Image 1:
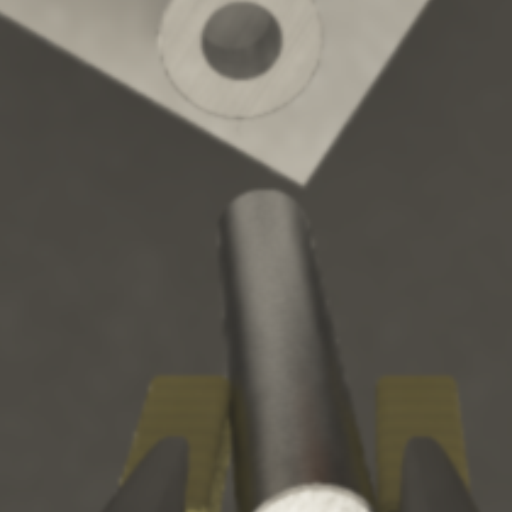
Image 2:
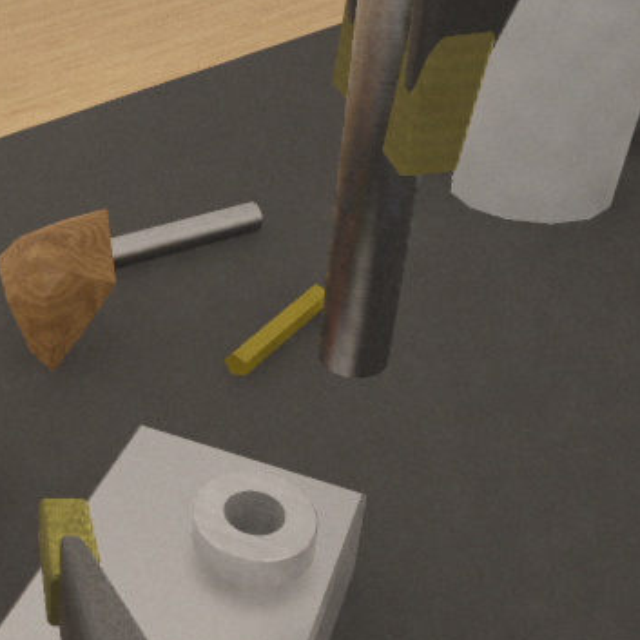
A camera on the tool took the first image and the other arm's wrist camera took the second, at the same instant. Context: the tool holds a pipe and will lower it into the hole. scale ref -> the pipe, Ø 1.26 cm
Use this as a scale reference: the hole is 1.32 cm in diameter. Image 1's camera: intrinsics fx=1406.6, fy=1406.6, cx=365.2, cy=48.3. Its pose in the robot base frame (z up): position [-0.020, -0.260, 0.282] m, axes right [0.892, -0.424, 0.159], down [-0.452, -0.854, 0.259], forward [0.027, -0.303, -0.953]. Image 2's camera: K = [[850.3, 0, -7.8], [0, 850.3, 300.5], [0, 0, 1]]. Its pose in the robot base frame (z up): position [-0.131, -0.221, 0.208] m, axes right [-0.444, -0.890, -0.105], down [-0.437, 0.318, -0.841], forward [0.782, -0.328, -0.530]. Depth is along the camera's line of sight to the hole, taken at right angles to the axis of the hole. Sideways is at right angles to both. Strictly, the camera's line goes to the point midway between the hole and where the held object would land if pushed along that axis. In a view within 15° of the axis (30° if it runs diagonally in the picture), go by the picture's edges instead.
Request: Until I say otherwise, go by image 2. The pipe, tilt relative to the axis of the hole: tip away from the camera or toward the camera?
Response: Away
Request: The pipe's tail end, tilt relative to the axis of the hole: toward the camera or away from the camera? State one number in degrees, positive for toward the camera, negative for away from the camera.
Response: 2
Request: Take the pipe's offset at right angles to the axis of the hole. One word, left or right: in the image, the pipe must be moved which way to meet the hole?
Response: left
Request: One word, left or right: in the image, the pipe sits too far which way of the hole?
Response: right
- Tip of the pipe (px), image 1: [263, 233]
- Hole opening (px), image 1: [242, 41]
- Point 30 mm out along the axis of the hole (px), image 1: [258, 95]
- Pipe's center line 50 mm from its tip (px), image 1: [291, 414]
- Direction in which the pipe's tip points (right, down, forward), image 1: [-0.13, -0.24, 0.96]
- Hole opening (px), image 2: [254, 512]
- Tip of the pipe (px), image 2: [352, 356]
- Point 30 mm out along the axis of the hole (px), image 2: [263, 406]
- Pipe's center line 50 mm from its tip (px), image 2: [387, 111]
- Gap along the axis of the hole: 41 mm
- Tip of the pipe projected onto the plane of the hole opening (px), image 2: [330, 507]
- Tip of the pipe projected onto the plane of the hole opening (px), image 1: [240, 137]
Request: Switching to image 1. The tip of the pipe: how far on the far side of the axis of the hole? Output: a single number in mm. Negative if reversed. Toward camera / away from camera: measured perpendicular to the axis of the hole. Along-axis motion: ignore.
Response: 16
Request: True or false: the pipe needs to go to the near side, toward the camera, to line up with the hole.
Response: True
